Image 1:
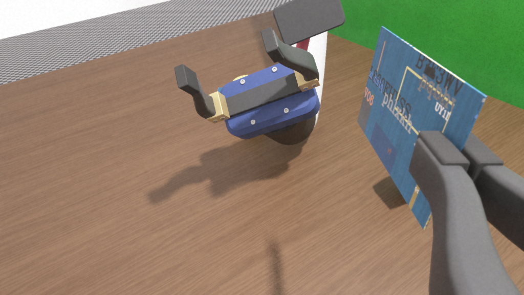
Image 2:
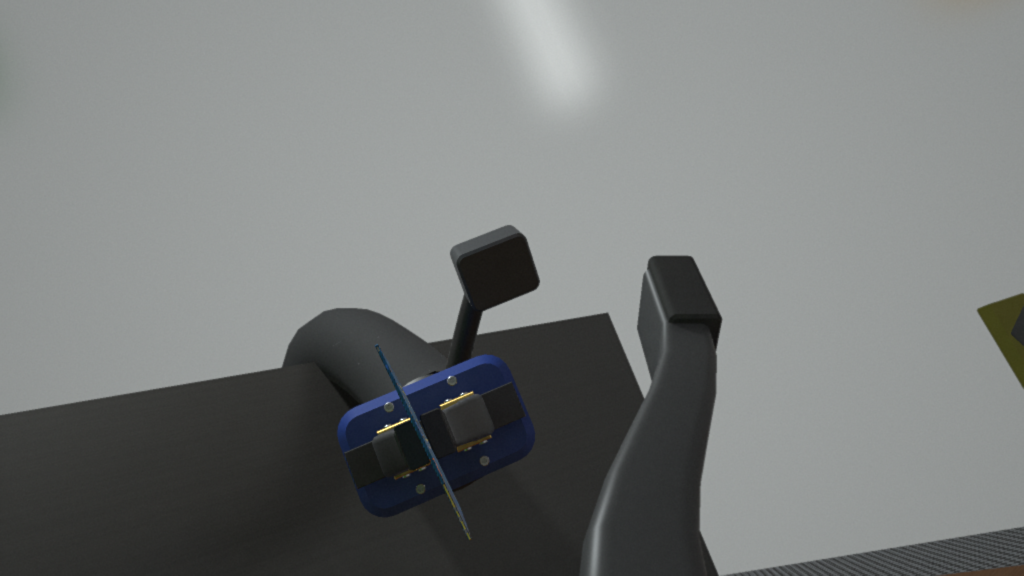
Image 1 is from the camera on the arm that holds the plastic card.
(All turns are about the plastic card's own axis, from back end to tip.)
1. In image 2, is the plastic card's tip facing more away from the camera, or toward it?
toward
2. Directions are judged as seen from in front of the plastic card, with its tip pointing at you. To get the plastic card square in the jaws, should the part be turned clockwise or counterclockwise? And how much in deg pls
4.4 degrees clockwise
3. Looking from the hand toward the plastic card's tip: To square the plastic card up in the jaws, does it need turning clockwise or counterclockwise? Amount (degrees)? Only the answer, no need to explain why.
4.4 degrees counterclockwise
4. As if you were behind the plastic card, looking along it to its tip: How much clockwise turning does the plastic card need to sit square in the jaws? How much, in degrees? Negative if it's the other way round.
-4.4
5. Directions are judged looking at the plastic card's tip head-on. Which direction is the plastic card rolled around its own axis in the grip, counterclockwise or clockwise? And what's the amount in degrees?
4.4 degrees counterclockwise
